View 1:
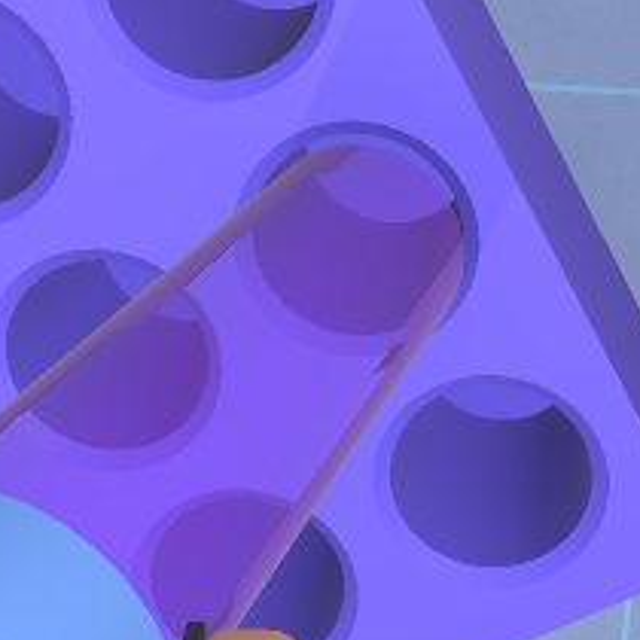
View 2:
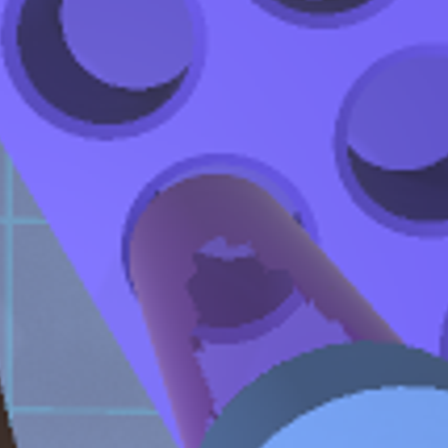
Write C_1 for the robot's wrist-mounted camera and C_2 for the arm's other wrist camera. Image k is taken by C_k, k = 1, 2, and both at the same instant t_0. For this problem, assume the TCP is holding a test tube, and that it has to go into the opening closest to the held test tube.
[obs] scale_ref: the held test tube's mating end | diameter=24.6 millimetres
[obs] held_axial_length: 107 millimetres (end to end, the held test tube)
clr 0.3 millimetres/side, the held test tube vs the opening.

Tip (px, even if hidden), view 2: (213, 254)
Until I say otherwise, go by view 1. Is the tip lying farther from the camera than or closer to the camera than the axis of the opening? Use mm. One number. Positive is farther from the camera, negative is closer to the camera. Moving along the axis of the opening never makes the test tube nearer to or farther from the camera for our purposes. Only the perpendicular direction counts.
-0.6
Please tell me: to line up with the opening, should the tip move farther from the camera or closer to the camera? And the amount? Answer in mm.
0.6 mm farther
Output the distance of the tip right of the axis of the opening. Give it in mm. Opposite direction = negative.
+0.9
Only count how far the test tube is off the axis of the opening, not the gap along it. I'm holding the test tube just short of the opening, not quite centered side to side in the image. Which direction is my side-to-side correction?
Leftward.
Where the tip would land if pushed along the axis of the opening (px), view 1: (364, 240)
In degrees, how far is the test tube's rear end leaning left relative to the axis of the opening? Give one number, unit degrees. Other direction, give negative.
+9
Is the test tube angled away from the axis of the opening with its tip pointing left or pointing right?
Right
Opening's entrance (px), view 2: (221, 250)
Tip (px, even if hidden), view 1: (362, 245)
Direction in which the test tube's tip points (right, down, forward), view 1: [0.22, -0.32, 0.92]
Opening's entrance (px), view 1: (355, 241)
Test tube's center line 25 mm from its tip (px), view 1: (297, 318)
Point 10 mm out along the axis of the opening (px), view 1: (345, 269)
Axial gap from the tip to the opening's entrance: 1.9 mm
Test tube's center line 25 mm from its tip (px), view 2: (237, 297)
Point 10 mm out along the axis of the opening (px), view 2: (218, 265)
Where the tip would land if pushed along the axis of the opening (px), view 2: (213, 251)
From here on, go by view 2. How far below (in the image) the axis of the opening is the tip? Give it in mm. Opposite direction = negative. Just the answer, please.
+0.2
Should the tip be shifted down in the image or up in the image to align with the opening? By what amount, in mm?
0.2 mm up
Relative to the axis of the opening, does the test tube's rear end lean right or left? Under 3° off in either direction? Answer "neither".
Right
